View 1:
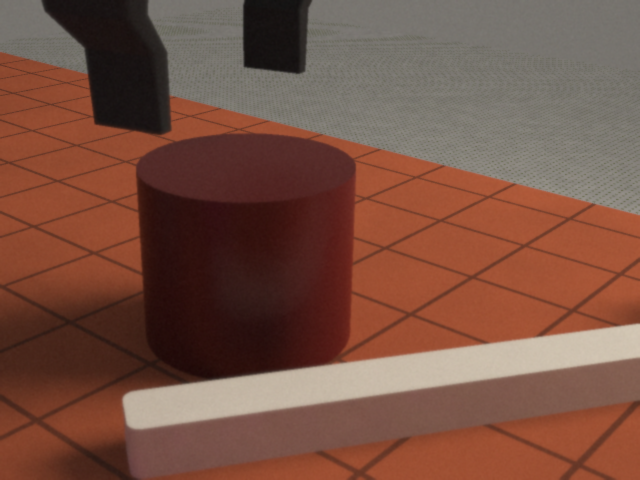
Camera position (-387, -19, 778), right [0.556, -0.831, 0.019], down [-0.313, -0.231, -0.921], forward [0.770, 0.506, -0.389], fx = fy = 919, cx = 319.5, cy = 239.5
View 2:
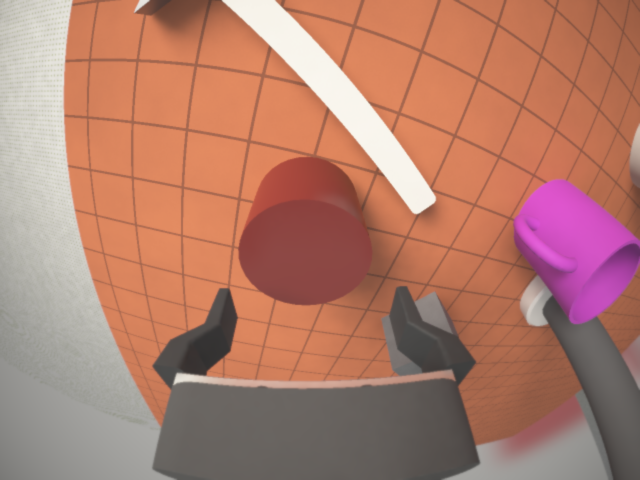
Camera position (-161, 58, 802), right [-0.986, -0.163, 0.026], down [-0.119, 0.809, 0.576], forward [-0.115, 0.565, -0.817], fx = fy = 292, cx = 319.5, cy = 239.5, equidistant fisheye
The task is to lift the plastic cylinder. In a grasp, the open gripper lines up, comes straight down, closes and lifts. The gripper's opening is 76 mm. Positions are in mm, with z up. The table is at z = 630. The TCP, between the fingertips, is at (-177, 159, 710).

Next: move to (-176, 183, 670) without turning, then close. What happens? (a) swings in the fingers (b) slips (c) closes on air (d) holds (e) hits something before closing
b

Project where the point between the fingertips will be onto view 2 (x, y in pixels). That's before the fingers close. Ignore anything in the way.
(306, 283)

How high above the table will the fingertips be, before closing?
40 mm

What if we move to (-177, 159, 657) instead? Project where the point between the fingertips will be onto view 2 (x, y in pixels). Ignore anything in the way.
(312, 240)

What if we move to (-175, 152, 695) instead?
(312, 271)
